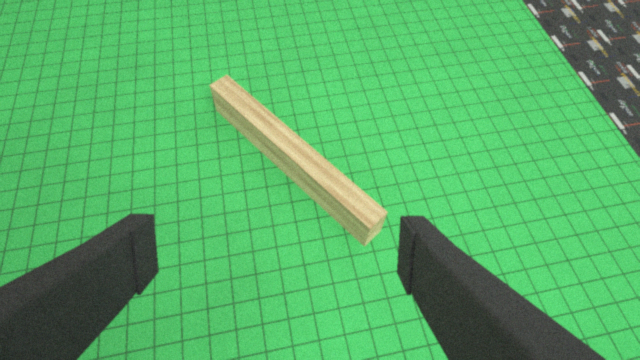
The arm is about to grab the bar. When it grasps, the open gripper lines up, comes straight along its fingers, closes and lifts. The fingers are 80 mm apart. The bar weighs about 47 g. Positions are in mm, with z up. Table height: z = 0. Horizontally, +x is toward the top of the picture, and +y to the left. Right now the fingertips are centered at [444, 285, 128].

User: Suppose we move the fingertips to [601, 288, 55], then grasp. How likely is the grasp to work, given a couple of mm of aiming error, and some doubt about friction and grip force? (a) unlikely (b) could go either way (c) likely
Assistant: a

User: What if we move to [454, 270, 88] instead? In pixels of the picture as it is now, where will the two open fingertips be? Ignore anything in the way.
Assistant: [225, 257] and [410, 258]

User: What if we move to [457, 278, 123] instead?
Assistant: [186, 216] and [408, 217]

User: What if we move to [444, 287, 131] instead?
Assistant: [147, 240] and [393, 241]

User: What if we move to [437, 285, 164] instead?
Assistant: [103, 213] and [427, 216]

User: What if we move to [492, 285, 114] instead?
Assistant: [191, 149] and [380, 151]

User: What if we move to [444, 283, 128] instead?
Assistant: [160, 243] and [402, 244]

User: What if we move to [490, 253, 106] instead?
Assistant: [267, 165] and [448, 167]

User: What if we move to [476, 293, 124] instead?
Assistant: [155, 169] and [366, 171]
